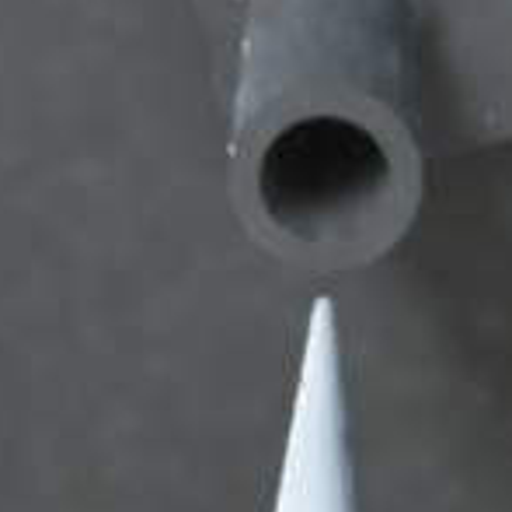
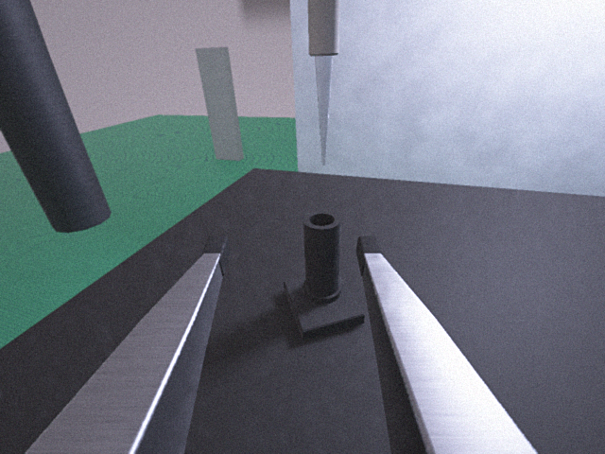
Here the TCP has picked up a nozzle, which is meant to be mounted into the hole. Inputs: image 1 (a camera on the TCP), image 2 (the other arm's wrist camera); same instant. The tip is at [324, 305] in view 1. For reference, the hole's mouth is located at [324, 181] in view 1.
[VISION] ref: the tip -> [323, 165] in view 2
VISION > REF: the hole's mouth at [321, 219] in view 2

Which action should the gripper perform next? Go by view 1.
It's lined up and straight, so push it straight in.
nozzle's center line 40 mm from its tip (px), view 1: [317, 502]
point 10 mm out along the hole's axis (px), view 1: [323, 215]
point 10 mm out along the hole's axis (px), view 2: [321, 205]
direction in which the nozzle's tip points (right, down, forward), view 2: [0.04, 0.86, 0.50]
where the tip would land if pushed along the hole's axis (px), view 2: [323, 219]
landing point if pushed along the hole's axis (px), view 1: [329, 171]
